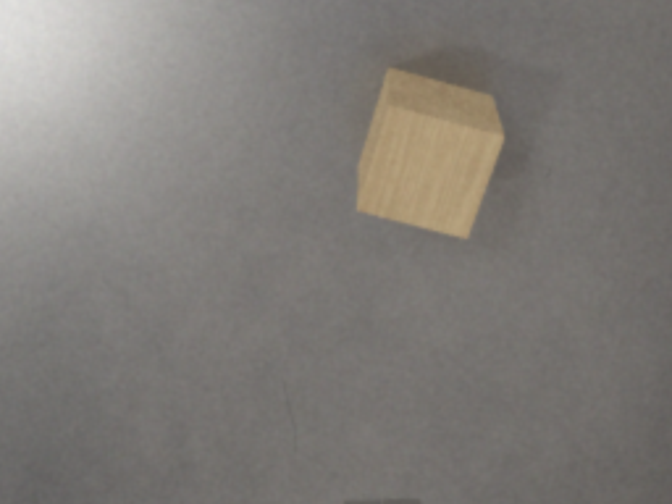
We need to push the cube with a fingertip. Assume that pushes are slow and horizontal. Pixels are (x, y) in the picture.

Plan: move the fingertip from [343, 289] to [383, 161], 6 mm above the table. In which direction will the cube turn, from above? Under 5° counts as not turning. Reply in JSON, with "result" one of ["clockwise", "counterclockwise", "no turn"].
{"result": "clockwise"}
